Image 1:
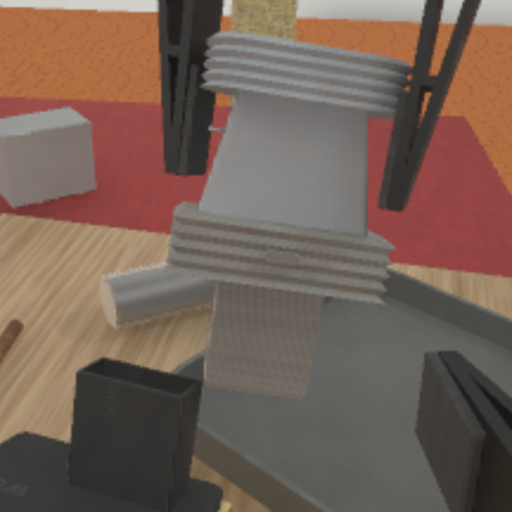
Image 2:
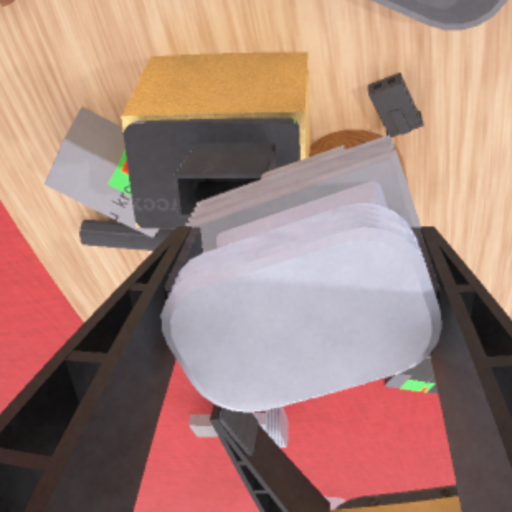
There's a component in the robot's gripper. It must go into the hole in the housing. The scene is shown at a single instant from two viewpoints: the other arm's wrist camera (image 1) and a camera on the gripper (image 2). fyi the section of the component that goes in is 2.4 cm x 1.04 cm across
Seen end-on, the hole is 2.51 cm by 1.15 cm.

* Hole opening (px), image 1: (140, 375)
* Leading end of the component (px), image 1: (252, 386)
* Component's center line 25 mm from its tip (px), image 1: (270, 284)
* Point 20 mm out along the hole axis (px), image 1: (149, 295)
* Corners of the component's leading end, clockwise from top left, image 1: (205, 373), (296, 385), (302, 399), (205, 386)
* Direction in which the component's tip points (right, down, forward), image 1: [-0.15, 0.96, 0.24]
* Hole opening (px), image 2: (220, 196)
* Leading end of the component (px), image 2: (309, 175)
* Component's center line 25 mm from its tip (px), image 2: (307, 209)
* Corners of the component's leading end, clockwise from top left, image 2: (265, 172), (341, 145), (353, 177), (278, 203)
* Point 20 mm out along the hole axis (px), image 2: (208, 227)
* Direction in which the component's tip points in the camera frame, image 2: [-0.01, -0.38, 0.92]
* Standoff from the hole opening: 1.5 mm
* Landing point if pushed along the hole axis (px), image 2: (309, 173)
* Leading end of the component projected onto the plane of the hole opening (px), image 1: (251, 391)
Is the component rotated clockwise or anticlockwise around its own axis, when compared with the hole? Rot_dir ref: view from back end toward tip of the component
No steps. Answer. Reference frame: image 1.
Anticlockwise
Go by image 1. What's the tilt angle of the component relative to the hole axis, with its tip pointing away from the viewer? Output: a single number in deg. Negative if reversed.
-1
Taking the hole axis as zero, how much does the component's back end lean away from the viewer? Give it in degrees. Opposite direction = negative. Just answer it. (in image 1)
+1
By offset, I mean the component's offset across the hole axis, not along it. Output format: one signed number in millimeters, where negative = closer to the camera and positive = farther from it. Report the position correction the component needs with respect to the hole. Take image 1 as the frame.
0.8
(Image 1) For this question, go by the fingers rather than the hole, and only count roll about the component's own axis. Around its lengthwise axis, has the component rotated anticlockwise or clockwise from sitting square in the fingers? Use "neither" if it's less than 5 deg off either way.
Anticlockwise
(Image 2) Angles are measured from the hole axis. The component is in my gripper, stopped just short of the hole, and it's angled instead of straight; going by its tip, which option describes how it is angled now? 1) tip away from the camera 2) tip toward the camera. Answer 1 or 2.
1
